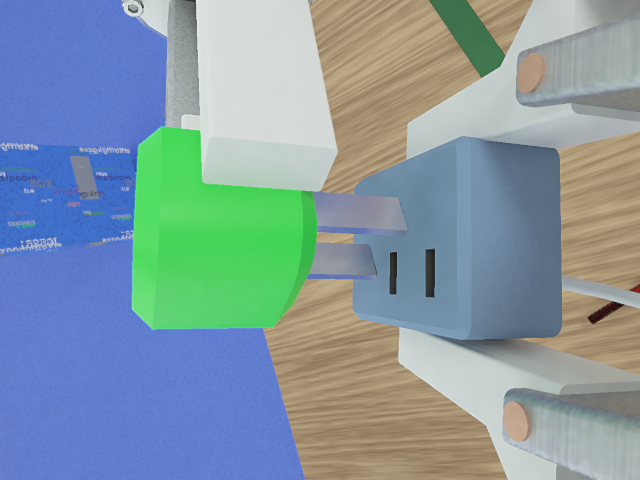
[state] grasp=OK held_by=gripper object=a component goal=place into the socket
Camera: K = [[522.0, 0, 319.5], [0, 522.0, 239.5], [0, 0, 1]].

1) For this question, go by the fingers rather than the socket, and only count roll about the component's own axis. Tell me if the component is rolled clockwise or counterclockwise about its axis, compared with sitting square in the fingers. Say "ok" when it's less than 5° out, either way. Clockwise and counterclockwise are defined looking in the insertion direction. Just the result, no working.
ok
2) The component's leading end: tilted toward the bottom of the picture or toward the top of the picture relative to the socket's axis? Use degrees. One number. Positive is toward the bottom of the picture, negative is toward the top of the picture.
0.0
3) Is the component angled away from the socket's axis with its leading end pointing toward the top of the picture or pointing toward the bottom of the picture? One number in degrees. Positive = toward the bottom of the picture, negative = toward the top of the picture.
0.0
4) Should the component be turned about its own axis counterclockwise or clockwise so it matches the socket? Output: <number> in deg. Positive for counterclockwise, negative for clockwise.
-31.7
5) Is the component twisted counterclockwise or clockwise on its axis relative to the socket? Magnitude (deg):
31.7° counterclockwise
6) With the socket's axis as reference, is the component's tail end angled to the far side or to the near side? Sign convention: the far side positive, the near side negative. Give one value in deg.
0.0
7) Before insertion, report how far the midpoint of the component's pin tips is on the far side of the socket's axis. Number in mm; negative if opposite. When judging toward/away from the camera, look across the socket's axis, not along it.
-1
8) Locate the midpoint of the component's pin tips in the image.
(387,240)
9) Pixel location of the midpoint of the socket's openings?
(410,273)
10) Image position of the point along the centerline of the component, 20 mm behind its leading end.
(266,235)
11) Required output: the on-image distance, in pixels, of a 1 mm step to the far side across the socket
2.9
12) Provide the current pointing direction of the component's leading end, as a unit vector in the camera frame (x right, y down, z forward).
[0.95, 0.04, 0.32]
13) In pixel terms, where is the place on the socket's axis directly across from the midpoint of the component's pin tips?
(383,272)
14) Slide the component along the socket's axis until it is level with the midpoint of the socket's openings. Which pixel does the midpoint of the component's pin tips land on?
(414,241)
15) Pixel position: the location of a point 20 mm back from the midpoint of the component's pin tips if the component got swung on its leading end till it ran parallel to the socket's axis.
(266,235)
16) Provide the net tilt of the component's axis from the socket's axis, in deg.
0.0
